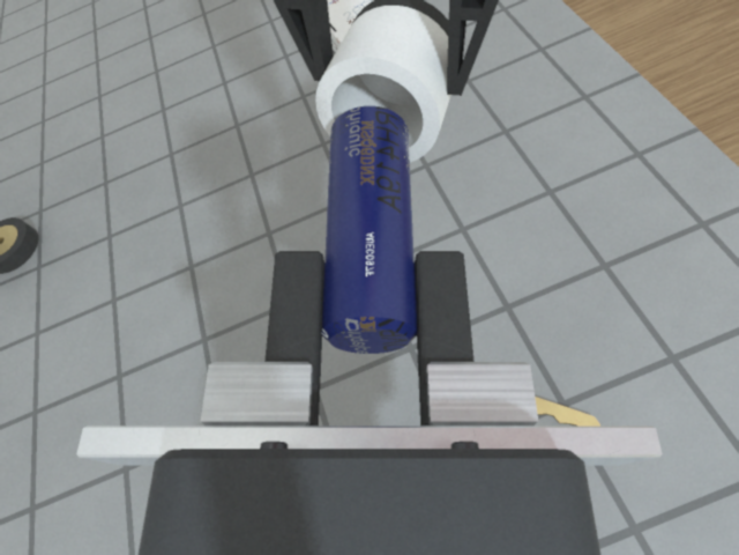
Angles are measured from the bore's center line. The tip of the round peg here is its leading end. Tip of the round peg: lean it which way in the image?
Right
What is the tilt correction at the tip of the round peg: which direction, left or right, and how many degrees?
Right, 18°
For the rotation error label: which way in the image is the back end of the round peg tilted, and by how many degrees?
Right, 18°
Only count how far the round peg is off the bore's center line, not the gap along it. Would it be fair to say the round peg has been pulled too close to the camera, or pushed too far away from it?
pushed
